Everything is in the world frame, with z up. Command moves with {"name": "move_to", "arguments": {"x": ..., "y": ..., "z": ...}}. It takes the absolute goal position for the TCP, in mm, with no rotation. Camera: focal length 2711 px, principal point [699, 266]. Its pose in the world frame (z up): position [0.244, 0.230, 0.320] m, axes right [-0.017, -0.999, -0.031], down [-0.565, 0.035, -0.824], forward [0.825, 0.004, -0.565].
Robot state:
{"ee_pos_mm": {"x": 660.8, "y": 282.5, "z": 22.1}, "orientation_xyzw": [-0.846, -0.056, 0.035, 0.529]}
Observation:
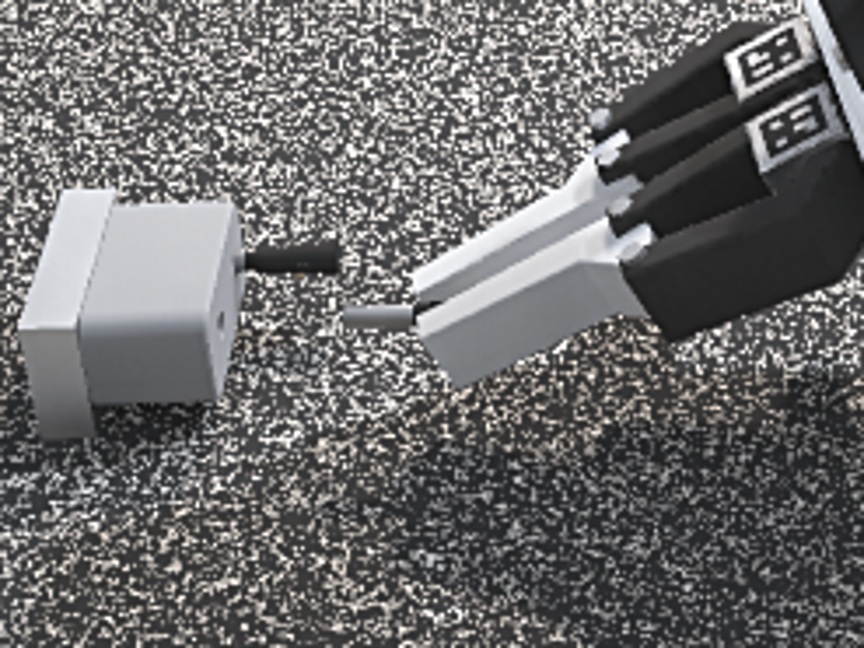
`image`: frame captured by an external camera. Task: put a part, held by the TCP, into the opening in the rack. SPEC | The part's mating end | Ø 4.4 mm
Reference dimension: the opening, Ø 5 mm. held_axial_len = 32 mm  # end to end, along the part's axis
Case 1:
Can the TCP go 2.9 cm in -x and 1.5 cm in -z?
{"name": "move_to", "arguments": {"x": 631.8, "y": 282.5, "z": 7.1}}
